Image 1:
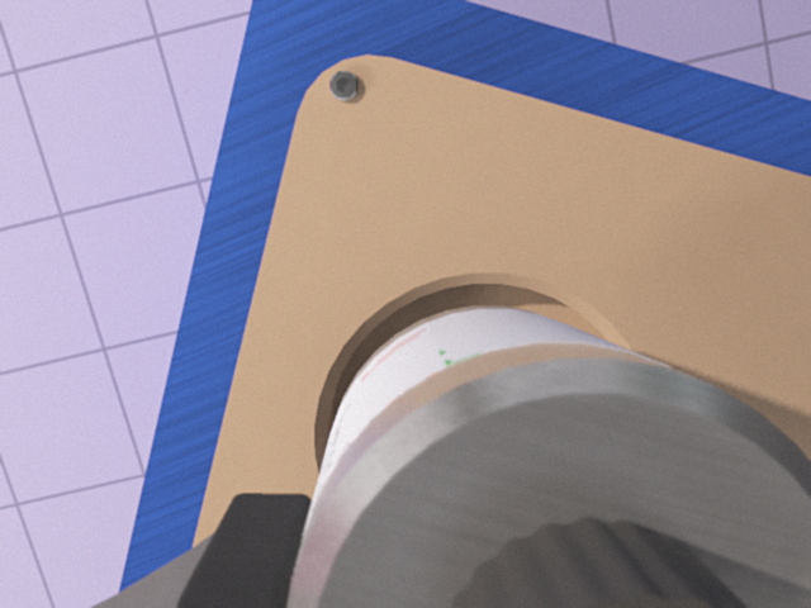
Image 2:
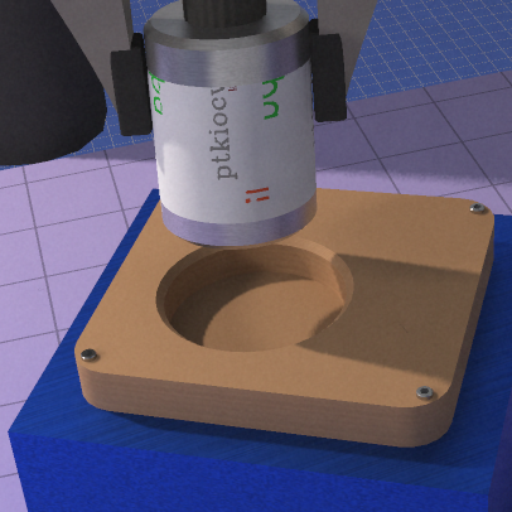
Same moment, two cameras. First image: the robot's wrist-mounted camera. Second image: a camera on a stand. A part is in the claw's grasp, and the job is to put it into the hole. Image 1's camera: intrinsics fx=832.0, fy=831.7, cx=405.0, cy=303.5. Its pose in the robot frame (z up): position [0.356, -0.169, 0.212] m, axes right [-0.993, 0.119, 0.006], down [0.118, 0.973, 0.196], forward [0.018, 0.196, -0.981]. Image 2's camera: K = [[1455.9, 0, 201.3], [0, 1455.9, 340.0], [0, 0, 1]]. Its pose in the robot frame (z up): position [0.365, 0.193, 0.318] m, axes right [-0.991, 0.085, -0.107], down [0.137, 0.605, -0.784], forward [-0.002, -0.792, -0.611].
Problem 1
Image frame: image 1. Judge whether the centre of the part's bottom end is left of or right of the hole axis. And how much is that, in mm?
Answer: left, 0.6 mm
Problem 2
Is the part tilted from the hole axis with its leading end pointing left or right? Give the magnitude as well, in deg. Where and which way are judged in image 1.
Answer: left, 3°
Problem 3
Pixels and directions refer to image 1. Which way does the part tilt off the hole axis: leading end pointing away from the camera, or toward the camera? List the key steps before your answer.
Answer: If it were straight, the part would be seen about 23° from end-on
It's seen about 16° from end-on
Its rear end leans 23 - 16 = 7° toward the camera, so its leading end points away from the camera
So: away
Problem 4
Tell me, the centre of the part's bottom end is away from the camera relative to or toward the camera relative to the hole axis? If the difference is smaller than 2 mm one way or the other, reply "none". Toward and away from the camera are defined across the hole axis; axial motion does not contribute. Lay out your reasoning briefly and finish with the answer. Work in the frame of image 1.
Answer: Image 1: leading end at (484, 458), hole at (484, 440)
Image 2: leading end at (240, 217), hole at (254, 289)
Let g be the gap along the axis, d the offset away from image 1's camera, and s the offset to the right in image 1
s ≈ -0.6 mm
In image 1 it looks 2.2 mm out along the axis: 0.36 g + 0.93 d + 0.01 s = 2.2
In image 2 it looks 19.2 mm out along the axis: 0.81 g - 0.57 d + 0.12 s = 19.2
Solving: g = 20.0 mm, d = -5.4 mm
So: toward
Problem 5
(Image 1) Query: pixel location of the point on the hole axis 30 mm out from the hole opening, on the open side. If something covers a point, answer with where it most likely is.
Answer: (509, 529)
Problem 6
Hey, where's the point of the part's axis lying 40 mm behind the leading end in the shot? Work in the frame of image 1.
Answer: (545, 579)
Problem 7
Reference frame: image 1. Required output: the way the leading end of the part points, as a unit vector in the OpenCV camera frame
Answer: [-0.03, -0.07, 1.00]
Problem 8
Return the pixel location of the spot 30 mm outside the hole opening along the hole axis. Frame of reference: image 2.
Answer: (244, 194)
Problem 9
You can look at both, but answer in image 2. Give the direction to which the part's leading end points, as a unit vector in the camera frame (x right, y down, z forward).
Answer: [0.08, 0.86, 0.50]
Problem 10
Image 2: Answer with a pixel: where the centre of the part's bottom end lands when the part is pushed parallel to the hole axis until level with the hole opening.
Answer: (246, 279)
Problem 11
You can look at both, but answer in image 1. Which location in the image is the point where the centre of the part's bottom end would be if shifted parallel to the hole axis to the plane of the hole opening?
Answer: (472, 409)
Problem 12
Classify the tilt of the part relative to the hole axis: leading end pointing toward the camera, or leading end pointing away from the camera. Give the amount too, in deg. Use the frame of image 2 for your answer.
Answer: toward, 7°
